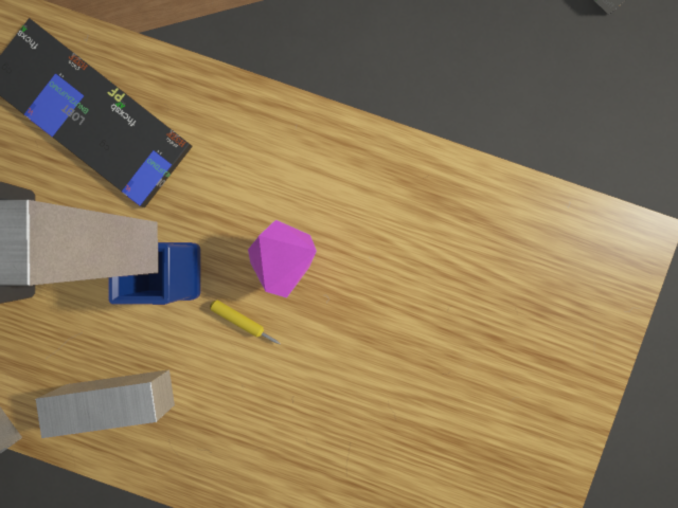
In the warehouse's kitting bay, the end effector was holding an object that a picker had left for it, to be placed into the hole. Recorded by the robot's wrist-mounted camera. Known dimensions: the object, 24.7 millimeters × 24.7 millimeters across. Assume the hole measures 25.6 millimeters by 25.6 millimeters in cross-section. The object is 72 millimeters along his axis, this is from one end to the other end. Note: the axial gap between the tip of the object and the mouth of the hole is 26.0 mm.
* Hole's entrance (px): [138, 274]
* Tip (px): [133, 247]
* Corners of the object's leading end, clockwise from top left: [108, 222], [157, 222], [158, 272], [108, 272]
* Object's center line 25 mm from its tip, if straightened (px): [99, 245]
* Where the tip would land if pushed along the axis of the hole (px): [159, 248]
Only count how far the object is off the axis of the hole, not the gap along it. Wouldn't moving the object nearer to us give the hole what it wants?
No
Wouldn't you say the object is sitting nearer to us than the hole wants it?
Yes
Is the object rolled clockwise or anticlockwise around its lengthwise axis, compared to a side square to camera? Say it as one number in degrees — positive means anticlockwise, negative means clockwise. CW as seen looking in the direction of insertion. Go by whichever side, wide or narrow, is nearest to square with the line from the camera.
2
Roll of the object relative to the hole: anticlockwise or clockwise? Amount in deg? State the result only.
0 degrees
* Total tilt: 1 degree
